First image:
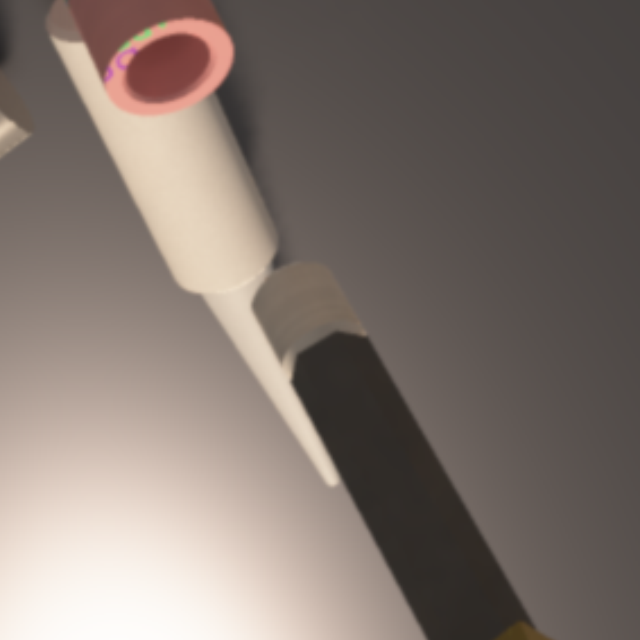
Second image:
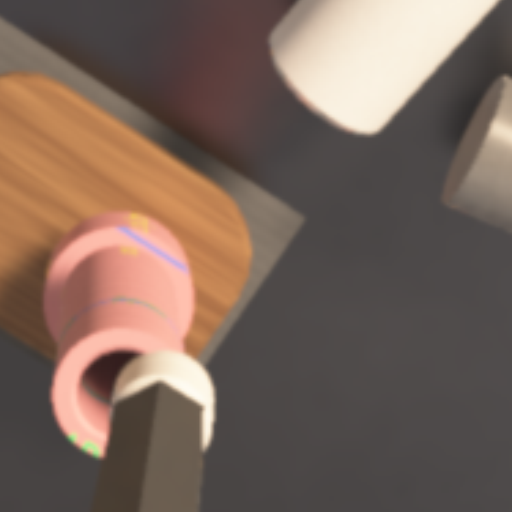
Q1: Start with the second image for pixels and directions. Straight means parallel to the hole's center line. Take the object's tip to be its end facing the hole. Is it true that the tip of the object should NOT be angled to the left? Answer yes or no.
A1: no

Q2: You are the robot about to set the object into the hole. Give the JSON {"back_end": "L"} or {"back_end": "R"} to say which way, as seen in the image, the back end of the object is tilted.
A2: {"back_end": "L"}

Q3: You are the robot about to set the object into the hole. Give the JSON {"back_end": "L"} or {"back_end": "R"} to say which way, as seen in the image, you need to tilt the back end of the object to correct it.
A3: {"back_end": "R"}

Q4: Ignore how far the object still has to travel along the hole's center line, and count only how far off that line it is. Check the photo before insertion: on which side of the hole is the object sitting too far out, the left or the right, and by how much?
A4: The right, 3 mm

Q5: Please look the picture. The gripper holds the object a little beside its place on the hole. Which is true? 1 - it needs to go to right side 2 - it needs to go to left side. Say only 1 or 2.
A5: 2

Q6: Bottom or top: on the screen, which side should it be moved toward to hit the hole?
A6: bottom

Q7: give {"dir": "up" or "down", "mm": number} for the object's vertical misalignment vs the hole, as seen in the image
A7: {"dir": "up", "mm": 6}
